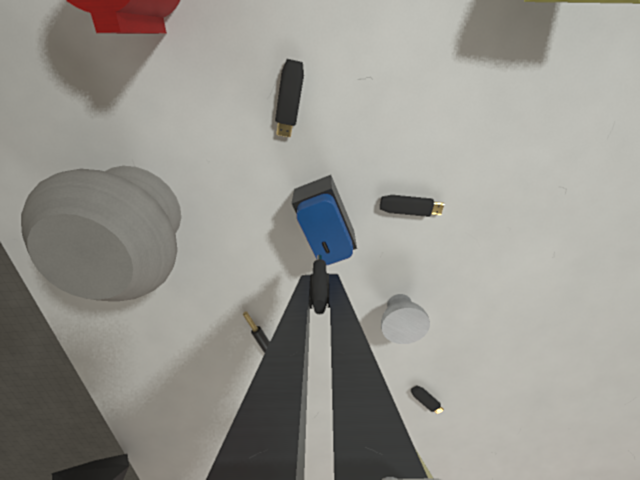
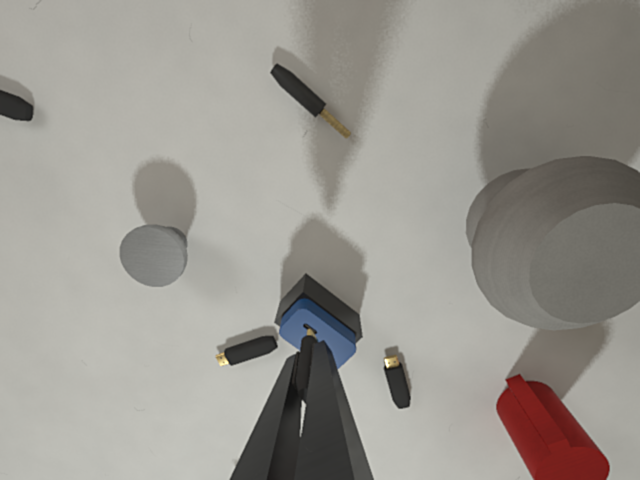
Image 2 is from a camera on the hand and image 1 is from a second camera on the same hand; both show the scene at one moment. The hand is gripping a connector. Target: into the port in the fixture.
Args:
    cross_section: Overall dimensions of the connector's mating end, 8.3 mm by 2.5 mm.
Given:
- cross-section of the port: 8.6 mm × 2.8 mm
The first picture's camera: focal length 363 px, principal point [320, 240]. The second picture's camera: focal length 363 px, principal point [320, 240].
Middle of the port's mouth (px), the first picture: [325, 247]
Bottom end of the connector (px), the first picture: [319, 260]
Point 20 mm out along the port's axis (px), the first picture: [326, 267]
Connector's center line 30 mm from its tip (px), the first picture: [319, 295]
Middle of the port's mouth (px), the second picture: [310, 329]
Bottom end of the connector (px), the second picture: [312, 335]
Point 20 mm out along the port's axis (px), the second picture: [307, 354]
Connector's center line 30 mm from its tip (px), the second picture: [308, 380]
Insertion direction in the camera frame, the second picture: [0.03, -0.33, 0.94]
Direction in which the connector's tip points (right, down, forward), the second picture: [0.03, -0.33, 0.94]
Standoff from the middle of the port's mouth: 10.6 mm
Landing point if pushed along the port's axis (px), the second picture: [313, 323]
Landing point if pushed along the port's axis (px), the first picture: [320, 250]

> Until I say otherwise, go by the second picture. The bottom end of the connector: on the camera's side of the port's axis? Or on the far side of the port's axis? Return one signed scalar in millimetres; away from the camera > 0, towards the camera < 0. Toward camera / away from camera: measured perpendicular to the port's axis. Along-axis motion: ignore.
-3.5

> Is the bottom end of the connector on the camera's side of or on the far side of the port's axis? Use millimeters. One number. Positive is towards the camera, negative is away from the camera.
3.5

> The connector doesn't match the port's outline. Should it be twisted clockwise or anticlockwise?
anticlockwise

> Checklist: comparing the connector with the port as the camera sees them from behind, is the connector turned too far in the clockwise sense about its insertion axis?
Yes

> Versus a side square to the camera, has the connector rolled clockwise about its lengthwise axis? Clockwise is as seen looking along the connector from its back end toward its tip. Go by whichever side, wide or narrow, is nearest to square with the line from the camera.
No

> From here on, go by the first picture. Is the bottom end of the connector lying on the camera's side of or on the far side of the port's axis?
Far side
